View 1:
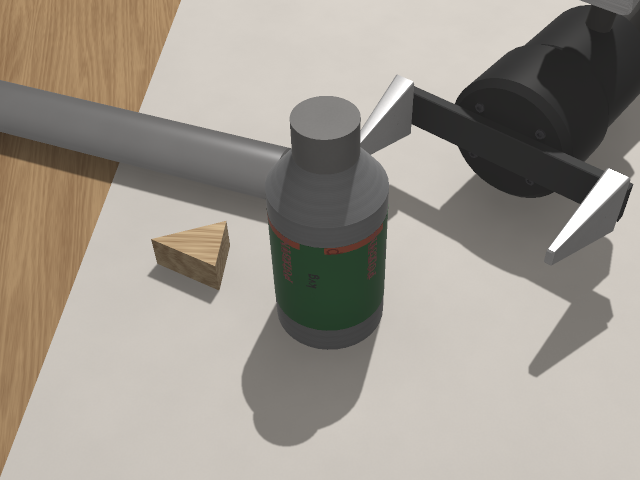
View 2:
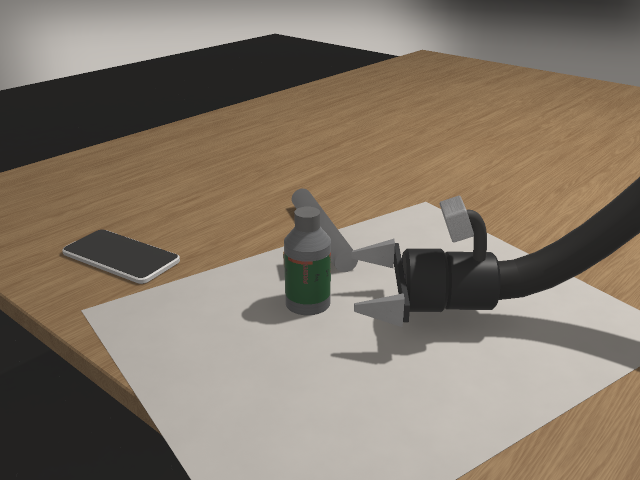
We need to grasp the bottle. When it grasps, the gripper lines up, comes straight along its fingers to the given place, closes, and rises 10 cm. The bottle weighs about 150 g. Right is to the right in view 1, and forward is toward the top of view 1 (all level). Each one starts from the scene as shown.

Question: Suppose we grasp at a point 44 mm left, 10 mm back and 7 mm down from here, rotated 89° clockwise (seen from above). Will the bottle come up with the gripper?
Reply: Yes

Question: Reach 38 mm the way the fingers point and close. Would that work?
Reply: No

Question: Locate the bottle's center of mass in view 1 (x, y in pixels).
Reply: (328, 237)

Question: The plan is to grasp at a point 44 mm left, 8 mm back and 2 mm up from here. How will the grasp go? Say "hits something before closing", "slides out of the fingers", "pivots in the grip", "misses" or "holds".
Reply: slides out of the fingers

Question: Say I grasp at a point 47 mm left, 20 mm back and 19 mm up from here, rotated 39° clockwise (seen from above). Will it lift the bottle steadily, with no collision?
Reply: Yes

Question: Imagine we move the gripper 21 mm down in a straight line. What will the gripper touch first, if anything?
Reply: The table

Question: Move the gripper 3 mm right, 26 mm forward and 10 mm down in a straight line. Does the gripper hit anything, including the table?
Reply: No.

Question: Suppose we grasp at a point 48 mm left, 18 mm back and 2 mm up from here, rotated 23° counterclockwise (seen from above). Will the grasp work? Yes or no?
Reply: Yes

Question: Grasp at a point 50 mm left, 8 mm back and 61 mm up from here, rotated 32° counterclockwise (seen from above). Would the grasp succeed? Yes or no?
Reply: No

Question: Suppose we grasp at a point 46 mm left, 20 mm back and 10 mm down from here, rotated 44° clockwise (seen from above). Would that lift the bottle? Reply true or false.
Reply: true

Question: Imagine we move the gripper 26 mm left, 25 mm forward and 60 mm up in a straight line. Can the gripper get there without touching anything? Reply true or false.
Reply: true

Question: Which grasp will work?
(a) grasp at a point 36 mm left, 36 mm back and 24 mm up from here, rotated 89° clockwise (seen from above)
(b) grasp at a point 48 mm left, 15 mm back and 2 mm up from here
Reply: (b)

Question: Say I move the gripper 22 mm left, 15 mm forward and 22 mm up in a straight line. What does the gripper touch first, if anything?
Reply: Nothing
